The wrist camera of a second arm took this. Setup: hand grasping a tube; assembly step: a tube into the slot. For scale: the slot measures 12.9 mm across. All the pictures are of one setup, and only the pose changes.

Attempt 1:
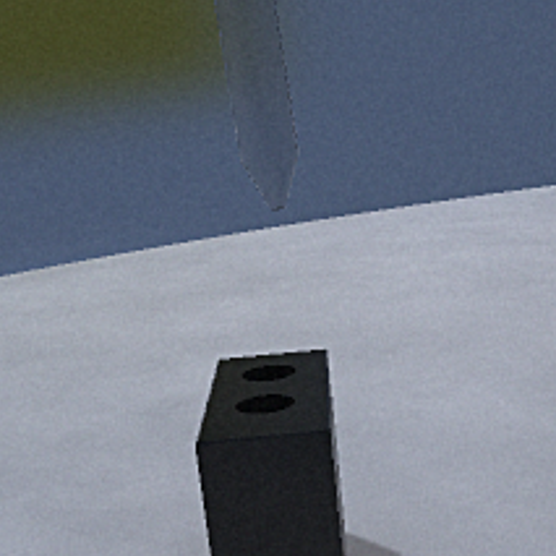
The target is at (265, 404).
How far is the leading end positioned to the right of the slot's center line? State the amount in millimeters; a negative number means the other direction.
+7

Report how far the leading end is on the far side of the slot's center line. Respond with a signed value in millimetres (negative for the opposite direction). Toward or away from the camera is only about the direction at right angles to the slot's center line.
+5

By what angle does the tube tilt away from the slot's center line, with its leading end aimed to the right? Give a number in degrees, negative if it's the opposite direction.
+3

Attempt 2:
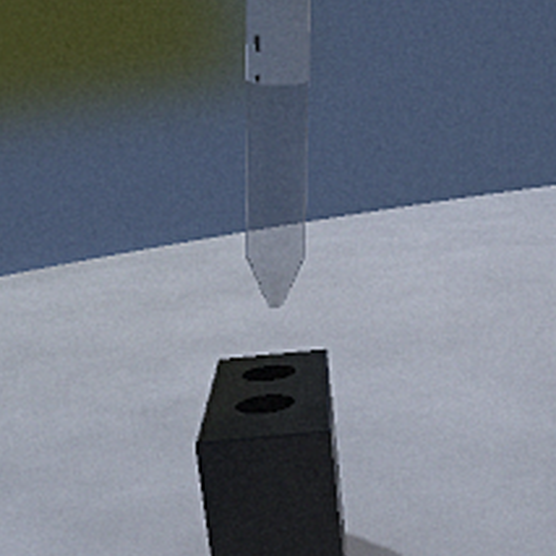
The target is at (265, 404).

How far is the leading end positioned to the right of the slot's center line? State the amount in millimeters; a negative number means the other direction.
+5

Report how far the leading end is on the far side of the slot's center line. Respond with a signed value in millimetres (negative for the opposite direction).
+3

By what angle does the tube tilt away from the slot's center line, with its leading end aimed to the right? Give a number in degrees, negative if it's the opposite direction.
-6

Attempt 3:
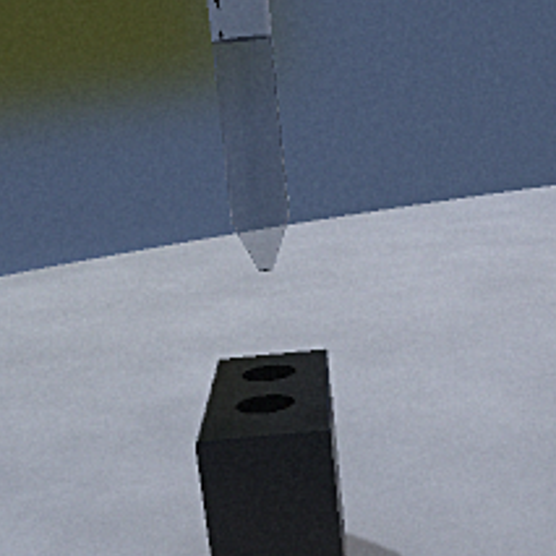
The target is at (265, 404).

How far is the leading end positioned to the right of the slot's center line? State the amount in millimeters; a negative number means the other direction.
+3

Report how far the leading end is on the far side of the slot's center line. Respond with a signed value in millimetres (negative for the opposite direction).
+2

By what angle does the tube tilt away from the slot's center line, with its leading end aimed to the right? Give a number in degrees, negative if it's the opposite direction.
-1

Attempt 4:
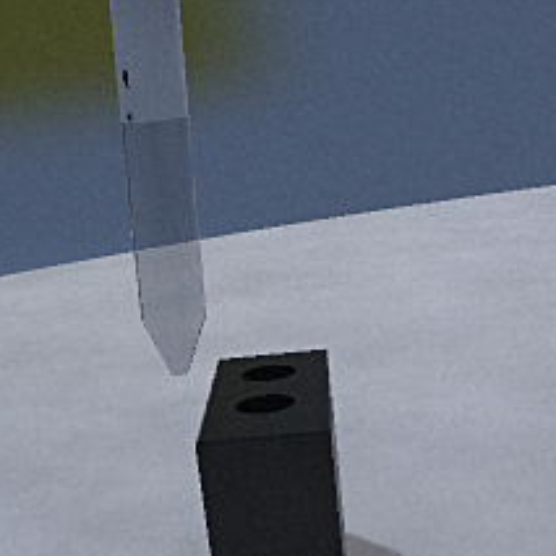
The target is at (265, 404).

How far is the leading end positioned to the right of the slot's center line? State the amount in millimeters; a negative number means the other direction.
-16

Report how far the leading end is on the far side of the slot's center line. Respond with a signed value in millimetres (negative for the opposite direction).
-23

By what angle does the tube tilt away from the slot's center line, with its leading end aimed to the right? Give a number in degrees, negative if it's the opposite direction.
-2

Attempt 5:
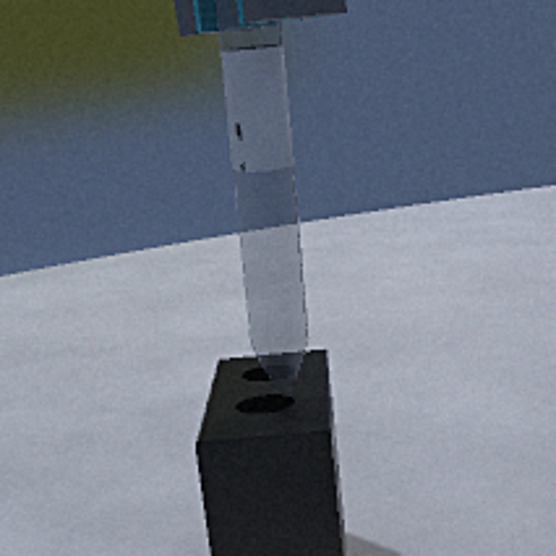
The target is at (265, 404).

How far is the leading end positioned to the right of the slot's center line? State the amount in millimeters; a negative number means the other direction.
+4

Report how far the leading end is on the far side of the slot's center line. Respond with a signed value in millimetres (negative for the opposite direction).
+1

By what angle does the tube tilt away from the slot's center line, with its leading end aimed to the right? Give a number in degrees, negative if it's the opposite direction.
-1

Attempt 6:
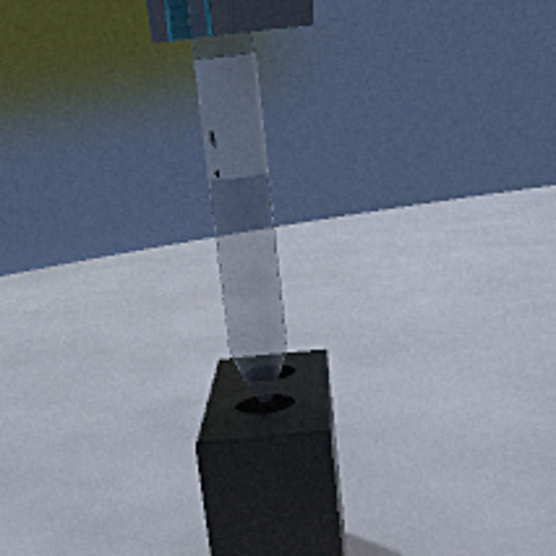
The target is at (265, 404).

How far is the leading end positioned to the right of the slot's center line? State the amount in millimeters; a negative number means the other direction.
0

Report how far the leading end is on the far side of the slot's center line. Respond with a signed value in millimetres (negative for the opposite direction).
0

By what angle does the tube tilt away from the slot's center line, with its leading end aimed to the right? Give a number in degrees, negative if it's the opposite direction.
0

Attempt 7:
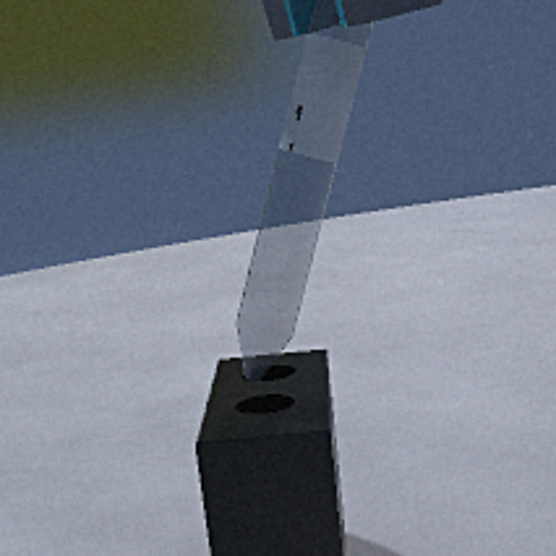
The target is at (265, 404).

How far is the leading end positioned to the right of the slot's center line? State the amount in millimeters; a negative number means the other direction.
-2

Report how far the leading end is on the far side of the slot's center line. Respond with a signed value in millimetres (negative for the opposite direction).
-1

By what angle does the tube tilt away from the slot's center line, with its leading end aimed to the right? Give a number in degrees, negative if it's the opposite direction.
-20
